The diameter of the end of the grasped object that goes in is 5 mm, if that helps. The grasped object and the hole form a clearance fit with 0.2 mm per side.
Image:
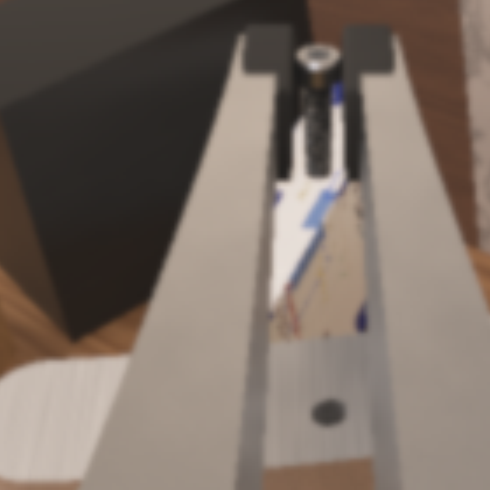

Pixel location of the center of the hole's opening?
[329, 412]
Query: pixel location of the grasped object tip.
[318, 173]
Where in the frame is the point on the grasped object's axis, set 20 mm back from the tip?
[318, 66]
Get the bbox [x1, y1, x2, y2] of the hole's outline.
[311, 399, 348, 426]
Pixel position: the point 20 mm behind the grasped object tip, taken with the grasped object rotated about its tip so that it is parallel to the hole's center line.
[302, 72]
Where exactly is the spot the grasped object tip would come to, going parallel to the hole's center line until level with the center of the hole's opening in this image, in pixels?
[327, 226]
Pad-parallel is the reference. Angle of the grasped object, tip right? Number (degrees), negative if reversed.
0
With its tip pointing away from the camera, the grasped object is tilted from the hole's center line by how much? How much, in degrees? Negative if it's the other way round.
-4
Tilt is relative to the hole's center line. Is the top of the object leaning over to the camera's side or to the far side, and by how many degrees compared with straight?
To the far side, 4 degrees.
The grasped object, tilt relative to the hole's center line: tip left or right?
left
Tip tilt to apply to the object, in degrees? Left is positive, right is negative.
-8°
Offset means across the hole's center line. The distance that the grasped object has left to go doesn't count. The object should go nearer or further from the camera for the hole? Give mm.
Nearer, 44 mm.
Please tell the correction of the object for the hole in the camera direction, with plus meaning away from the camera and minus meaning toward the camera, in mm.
-44 mm
